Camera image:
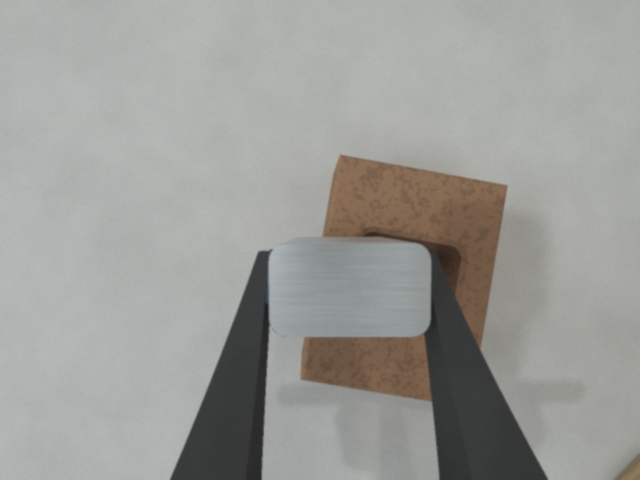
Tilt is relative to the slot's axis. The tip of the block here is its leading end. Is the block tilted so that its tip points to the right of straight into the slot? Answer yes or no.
yes
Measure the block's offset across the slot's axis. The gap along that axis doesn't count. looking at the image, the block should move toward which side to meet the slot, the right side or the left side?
the right side
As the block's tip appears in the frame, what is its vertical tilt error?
Tip tilted up
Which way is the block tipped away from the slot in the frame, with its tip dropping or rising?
rising
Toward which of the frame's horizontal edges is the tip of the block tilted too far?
Toward the top edge
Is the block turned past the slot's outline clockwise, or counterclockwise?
counterclockwise
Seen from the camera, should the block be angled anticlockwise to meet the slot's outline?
No
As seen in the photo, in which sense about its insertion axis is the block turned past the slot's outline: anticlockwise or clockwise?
anticlockwise
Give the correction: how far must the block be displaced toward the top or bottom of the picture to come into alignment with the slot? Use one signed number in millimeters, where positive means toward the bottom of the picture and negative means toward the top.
+0.8 mm
